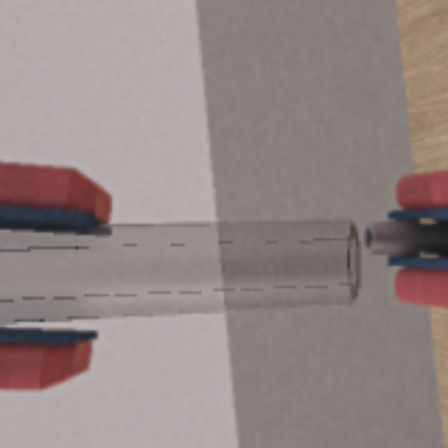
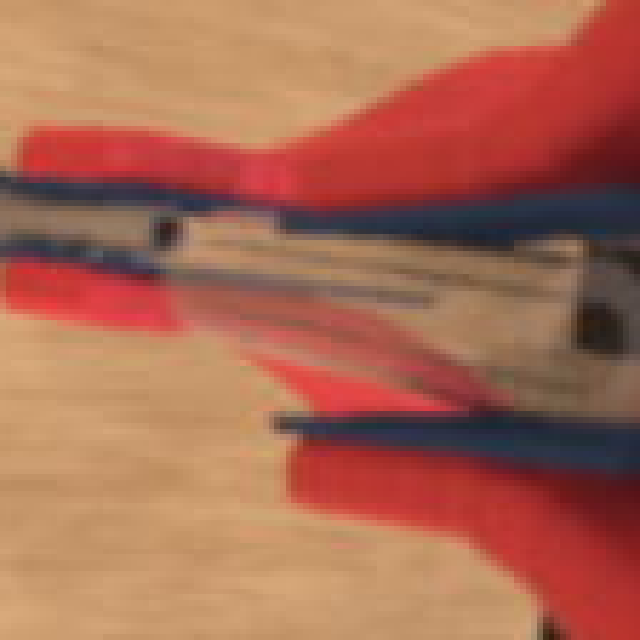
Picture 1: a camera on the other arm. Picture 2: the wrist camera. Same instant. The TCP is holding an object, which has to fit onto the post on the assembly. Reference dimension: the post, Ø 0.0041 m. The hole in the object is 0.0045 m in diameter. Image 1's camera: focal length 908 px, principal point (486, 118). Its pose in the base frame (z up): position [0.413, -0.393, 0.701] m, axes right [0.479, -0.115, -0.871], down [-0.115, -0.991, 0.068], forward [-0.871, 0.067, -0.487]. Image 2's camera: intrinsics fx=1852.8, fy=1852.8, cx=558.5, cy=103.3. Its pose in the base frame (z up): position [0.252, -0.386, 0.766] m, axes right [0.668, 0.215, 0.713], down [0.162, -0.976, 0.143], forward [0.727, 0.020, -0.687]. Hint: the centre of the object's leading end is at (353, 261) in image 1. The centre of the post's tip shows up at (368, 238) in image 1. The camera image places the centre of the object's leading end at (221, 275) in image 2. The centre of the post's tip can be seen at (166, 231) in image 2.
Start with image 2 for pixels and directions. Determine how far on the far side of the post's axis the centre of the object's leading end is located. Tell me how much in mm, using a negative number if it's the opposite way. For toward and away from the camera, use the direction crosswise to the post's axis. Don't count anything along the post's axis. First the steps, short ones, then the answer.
Image 2: leading end at (221, 275), post at (166, 231)
Image 1: leading end at (353, 261), post at (368, 238)
Let g be the gap along the axis, d the offset away from image 2's camera, and s the offset downward in image 2
s ≈ 2.4 mm
In image 2 it looks 3.8 mm out along the axis: 0.57 g + 0.82 d - 0.01 s = 3.8
In image 1 it looks 1.4 mm out along the axis: 0.94 g - 0.35 d - 0.01 s = 1.4
Solving: g = 2.6 mm, d = 2.9 mm
Final answer: 2.9
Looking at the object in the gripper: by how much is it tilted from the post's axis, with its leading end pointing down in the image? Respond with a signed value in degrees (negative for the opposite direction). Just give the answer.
-2
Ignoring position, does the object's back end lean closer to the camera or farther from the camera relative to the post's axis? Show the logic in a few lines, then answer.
If it were straight, the object would be seen about 37° from end-on
It's seen about 26° from end-on
Its back end leans 37 - 26 = 11° closer to the camera, so its leading end points farther from the camera
Final answer: Closer
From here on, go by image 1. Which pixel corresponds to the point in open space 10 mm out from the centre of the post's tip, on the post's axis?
(272, 237)
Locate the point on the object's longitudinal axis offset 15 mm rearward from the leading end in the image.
(194, 267)
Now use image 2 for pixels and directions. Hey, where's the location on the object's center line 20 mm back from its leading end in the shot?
(378, 305)
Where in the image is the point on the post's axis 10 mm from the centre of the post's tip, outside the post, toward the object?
(261, 240)
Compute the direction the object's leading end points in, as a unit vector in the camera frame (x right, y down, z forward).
[-0.59, -0.01, 0.81]
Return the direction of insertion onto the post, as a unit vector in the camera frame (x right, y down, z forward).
[-0.73, -0.01, 0.69]
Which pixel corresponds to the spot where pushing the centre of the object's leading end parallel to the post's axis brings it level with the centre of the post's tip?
(198, 272)
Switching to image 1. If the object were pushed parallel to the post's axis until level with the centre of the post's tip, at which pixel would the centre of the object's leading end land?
(378, 261)
